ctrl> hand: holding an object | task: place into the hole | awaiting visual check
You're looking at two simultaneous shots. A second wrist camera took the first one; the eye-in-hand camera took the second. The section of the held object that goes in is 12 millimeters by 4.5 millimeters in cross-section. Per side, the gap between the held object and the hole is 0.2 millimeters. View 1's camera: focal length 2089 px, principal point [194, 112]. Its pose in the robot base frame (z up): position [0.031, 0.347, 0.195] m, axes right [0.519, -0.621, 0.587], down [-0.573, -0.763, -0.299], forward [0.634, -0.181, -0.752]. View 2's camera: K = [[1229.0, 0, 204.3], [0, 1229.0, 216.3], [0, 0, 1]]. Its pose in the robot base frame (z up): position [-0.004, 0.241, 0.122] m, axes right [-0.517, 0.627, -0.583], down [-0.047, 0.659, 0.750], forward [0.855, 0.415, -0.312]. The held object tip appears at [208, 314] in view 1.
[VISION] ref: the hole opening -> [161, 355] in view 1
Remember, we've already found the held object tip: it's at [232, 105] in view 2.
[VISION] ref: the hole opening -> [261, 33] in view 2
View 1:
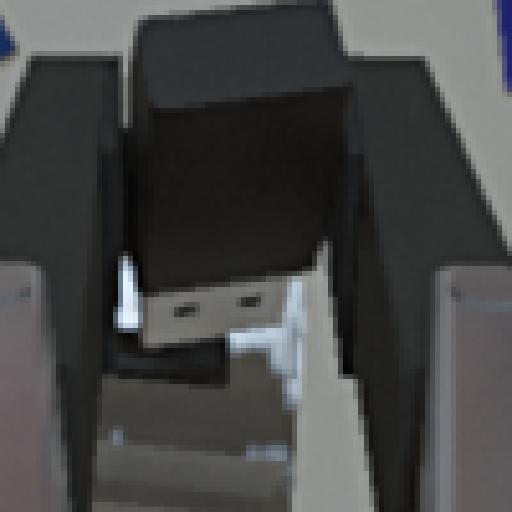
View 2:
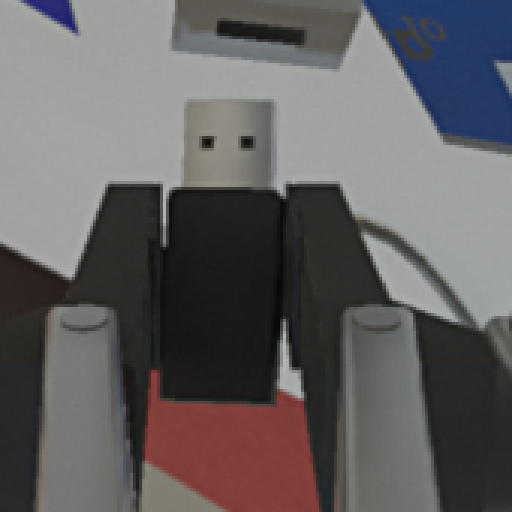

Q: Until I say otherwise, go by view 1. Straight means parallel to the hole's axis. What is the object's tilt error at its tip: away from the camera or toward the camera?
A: The tip is off by 7° toward the camera.

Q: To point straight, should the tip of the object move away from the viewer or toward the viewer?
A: away

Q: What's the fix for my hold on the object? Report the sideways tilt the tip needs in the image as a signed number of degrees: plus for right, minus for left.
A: -4°

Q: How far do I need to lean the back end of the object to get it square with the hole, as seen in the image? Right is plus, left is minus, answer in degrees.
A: 4°

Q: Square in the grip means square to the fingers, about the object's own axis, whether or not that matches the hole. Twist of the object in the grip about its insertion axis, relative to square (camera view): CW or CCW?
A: CCW

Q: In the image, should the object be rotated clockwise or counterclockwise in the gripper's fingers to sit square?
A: clockwise

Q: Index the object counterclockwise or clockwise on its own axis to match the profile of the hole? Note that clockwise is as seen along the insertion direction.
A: clockwise

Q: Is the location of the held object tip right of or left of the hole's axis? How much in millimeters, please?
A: right, 3.0 mm

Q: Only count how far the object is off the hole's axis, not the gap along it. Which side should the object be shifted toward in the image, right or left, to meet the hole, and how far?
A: Left, 3.0 mm

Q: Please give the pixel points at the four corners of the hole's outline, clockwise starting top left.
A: [94, 320], [232, 336], [228, 389], [88, 374]

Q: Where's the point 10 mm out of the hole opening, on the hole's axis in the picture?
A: [170, 318]

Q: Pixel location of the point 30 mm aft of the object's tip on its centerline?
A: [234, 122]

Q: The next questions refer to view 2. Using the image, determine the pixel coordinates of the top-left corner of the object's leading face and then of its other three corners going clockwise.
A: [184, 101], [274, 100], [279, 110], [191, 110]

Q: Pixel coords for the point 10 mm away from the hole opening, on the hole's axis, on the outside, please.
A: [256, 100]

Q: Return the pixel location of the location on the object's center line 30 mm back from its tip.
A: [221, 331]

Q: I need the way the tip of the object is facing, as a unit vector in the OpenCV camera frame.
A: [0.05, -0.98, 0.20]

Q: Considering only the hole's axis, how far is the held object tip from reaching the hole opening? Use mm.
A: 11.0 mm

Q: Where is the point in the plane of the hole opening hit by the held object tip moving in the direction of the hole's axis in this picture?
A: [238, 31]

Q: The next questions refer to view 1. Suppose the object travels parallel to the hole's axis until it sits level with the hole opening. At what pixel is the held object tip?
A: [196, 354]
